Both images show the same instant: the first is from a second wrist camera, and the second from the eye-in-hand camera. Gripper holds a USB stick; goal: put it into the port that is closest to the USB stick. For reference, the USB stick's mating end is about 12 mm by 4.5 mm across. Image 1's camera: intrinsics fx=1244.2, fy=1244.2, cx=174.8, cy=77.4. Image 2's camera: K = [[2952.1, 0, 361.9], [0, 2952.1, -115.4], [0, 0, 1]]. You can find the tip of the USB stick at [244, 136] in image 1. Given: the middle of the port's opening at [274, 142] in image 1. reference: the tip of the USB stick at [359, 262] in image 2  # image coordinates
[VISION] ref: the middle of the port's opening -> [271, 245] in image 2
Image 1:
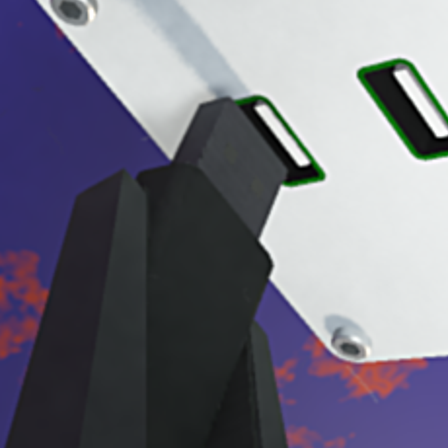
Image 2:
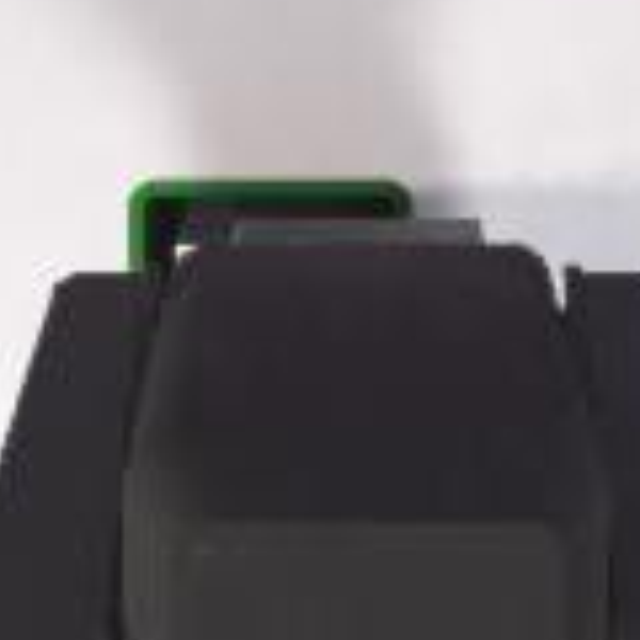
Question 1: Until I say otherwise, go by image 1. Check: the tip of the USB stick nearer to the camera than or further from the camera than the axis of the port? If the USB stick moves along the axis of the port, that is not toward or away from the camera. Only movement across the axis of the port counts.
nearer
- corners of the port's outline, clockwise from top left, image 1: [225, 107], [262, 98], [322, 176], [285, 183]
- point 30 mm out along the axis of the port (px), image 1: [182, 361]
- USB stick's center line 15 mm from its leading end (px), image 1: [198, 239]
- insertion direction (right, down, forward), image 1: [0.35, -0.68, 0.65]
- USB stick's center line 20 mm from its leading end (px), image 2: [361, 379]
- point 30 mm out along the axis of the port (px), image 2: [248, 423]
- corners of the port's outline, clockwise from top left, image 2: [142, 193], [399, 193], [399, 297], [143, 297]
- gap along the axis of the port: 0.33 cm
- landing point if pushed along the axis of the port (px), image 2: [359, 246]
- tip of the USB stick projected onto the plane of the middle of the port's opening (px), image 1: [253, 115]
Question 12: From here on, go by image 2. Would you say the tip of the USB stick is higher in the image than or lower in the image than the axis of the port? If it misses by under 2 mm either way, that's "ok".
ok
